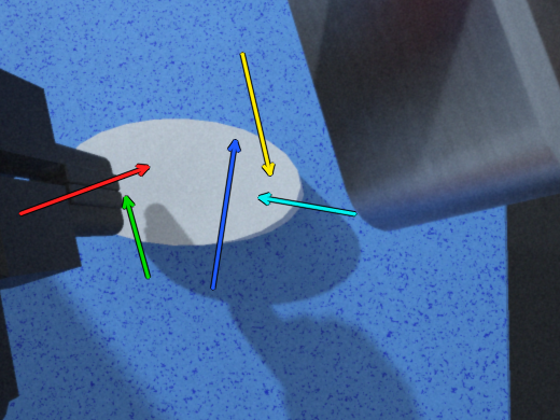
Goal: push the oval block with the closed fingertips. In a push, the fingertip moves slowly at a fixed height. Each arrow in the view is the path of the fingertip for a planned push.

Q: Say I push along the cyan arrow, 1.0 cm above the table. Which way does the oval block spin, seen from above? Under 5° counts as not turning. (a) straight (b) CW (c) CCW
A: a
